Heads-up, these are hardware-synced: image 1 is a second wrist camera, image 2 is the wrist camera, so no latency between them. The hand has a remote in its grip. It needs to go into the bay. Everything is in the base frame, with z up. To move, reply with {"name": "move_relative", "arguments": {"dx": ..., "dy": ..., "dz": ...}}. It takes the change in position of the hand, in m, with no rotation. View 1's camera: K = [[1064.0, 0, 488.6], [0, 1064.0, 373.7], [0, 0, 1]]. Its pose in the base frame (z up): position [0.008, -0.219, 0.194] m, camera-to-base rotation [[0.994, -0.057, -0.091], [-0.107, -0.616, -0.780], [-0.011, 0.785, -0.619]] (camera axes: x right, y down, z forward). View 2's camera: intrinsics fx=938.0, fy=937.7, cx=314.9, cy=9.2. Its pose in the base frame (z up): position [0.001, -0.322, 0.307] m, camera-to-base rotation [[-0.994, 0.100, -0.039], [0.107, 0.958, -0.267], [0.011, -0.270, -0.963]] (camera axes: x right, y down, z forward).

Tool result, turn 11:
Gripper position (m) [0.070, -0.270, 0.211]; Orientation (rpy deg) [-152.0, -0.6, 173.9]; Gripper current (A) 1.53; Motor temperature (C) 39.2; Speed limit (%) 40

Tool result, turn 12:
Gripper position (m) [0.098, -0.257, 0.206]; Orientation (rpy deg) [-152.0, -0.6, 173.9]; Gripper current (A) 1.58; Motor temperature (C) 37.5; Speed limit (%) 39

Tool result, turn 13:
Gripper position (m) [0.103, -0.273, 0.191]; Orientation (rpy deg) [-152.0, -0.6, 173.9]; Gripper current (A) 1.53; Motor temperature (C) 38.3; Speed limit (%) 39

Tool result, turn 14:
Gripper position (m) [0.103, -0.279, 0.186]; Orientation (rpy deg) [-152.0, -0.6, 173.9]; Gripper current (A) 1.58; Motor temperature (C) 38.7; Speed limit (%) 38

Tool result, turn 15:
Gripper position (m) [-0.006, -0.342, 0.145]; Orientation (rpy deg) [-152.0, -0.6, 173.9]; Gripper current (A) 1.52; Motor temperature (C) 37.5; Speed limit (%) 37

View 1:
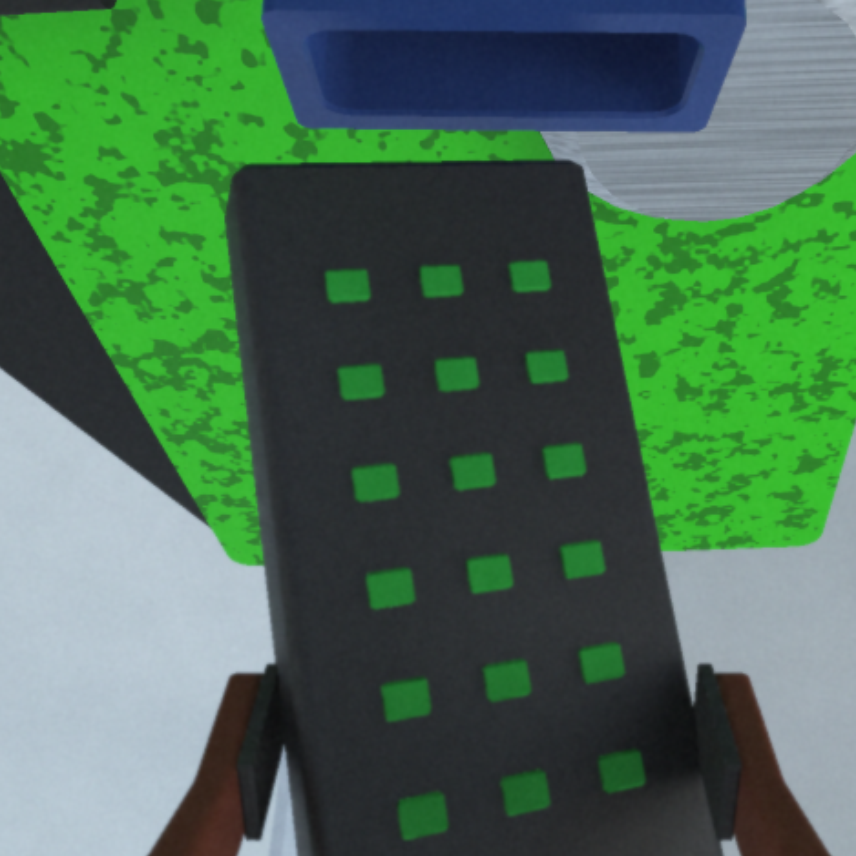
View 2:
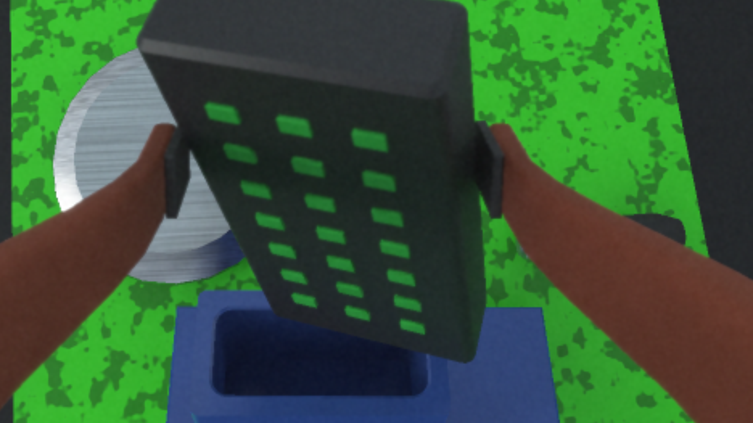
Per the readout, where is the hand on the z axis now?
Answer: 0.145
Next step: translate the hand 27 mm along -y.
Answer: {"name": "move_relative", "arguments": {"dx": 0.000, "dy": -0.027, "dz": 0.000}}
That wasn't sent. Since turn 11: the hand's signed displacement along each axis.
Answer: [-0.076, -0.072, -0.066]
